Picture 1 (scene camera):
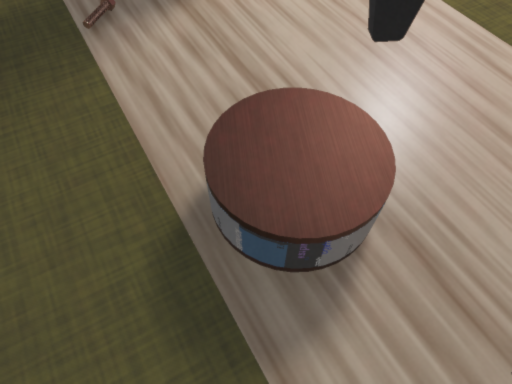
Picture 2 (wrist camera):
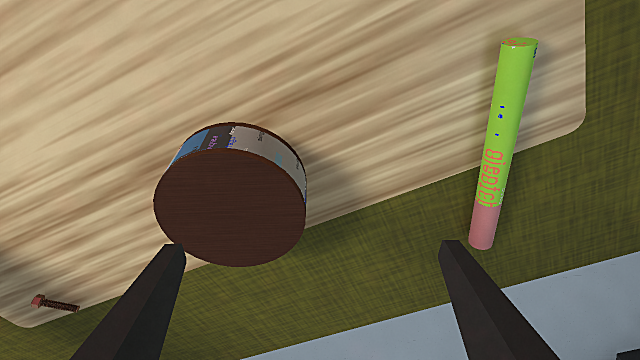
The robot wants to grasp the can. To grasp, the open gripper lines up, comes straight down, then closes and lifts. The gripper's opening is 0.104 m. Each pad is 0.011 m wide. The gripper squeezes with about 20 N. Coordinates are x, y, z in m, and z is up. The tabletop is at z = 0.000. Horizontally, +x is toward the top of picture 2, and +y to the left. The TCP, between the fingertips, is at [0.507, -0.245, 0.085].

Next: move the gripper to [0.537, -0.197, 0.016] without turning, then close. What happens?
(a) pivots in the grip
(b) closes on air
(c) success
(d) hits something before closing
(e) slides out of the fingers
b

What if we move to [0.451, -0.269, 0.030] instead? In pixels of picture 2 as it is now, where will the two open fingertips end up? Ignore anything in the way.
[269, 246] and [432, 244]

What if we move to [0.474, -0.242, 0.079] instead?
[197, 290] and [416, 286]

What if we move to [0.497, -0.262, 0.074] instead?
[234, 248] and [464, 244]

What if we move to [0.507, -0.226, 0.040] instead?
[173, 185] and [376, 183]

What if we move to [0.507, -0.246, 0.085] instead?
[185, 251] and [440, 247]

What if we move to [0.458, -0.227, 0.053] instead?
[188, 268] and [372, 265]

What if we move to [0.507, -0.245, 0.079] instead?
[188, 239] and [435, 236]

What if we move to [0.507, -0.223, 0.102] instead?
[109, 286] and [395, 281]
